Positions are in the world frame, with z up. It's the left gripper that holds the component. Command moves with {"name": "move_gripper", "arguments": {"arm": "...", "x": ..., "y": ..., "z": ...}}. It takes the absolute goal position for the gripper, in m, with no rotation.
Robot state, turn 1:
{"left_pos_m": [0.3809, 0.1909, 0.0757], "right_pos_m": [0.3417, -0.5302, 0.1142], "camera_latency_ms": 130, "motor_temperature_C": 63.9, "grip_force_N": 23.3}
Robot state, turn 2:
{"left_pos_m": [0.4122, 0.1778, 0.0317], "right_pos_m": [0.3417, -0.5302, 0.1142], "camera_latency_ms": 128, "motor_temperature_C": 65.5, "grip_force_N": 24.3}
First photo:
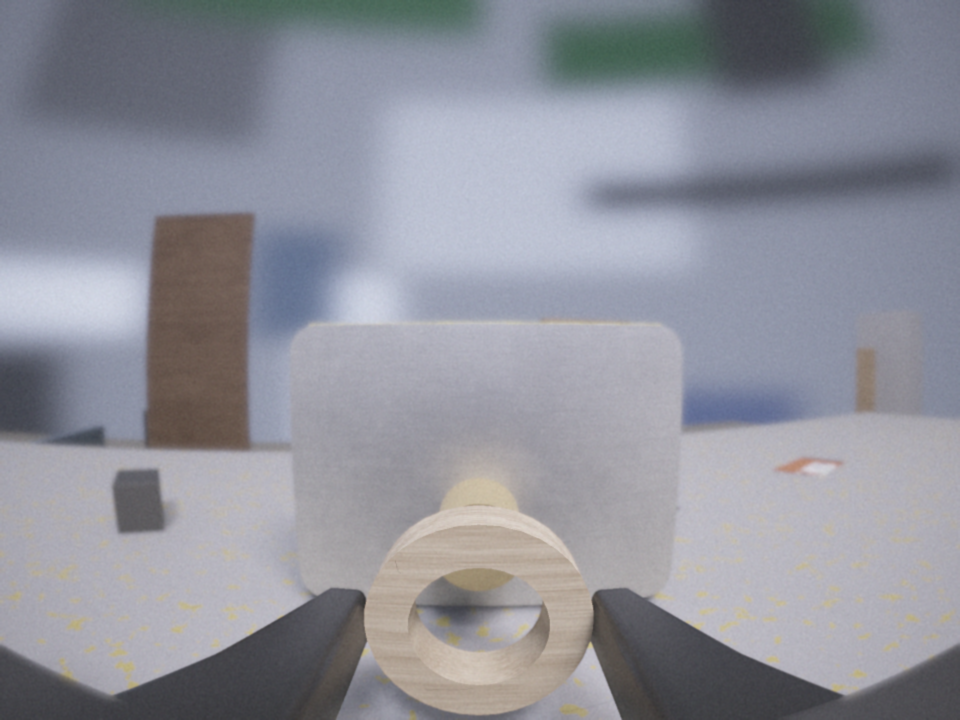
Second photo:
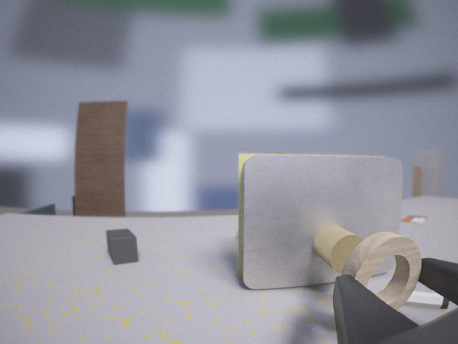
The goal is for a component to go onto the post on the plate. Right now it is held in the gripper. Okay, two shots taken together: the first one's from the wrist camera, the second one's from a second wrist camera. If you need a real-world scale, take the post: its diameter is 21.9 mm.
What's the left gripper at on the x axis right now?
0.4122
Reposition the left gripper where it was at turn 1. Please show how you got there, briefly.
Now at [0.4122, 0.1778, 0.0317]
Move by [-0.0313, 0.0131, 0.0440]
x: 0.4122 - 0.0313 = 0.3809
y: 0.1778 + 0.0131 = 0.1909
z: 0.0317 + 0.0440 = 0.0757
Answer: {"name": "move_gripper", "arguments": {"arm": "left", "x": 0.3809, "y": 0.1909, "z": 0.0757}}
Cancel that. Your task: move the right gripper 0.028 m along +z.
{"name": "move_gripper", "arguments": {"arm": "right", "x": 0.3417, "y": -0.5302, "z": 0.1422}}
